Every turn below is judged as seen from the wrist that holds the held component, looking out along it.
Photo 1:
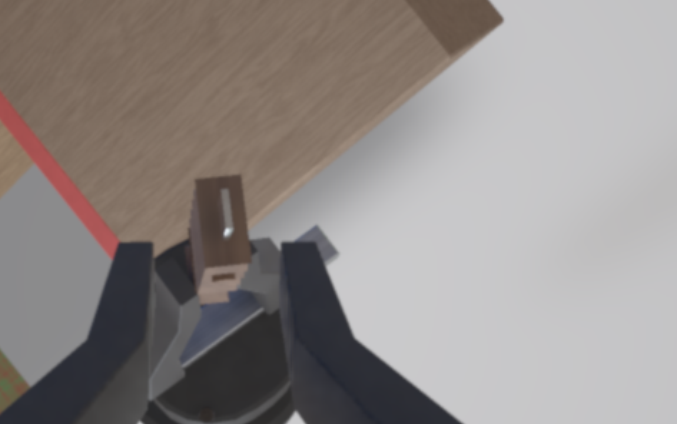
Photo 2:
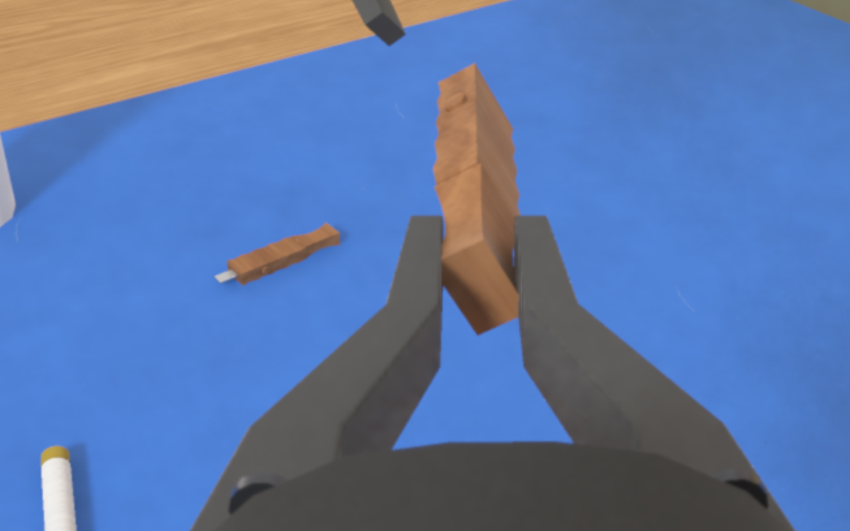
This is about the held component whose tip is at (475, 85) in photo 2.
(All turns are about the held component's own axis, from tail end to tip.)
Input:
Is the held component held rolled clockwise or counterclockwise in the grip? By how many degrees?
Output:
Counterclockwise, 29°
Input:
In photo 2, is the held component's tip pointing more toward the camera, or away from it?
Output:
Away
